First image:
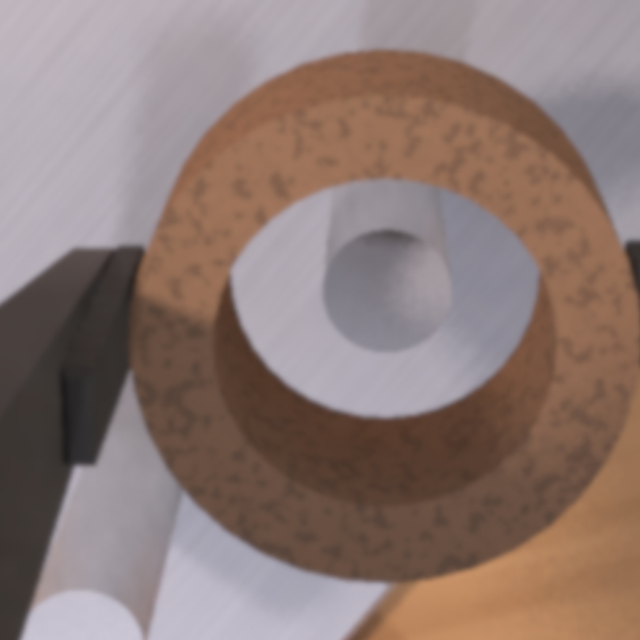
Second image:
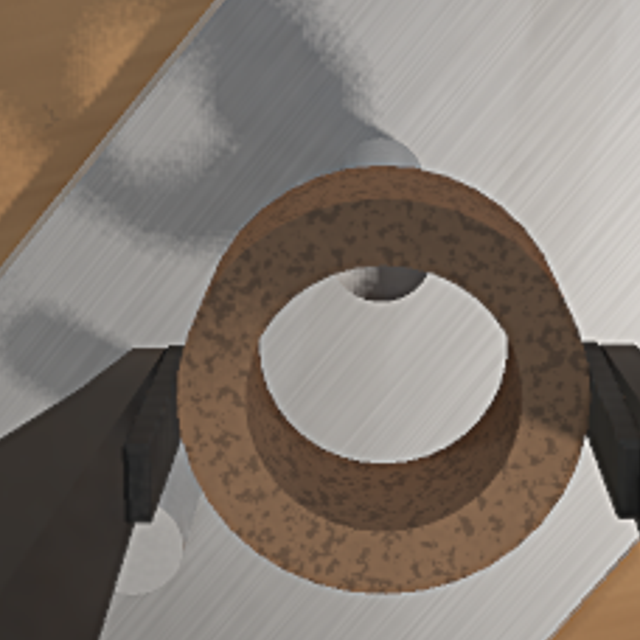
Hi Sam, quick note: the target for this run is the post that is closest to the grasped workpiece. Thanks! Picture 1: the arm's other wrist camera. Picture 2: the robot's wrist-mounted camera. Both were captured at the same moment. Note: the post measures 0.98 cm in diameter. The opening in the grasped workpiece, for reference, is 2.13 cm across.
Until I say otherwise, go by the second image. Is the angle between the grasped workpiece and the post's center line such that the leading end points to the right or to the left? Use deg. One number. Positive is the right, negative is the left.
0
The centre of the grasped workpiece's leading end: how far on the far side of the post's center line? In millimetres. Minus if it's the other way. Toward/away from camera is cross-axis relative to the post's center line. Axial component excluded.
5.5
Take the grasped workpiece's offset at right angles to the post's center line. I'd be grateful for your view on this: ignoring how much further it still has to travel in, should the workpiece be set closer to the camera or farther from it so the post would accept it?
closer
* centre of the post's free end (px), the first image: (387, 291)
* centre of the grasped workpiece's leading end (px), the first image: (385, 271)
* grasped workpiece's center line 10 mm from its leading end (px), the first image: (385, 326)
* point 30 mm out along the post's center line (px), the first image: (388, 472)
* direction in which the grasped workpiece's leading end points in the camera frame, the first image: [-0.01, -0.16, 0.99]
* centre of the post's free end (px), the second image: (381, 251)
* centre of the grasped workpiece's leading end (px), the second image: (383, 345)
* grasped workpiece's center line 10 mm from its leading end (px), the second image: (383, 386)
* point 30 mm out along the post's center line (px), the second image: (381, 358)
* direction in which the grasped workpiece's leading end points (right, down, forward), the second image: [-0.01, -0.15, 0.99]
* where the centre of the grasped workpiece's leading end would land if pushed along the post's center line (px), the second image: (383, 308)
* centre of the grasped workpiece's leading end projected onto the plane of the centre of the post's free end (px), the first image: (384, 222)
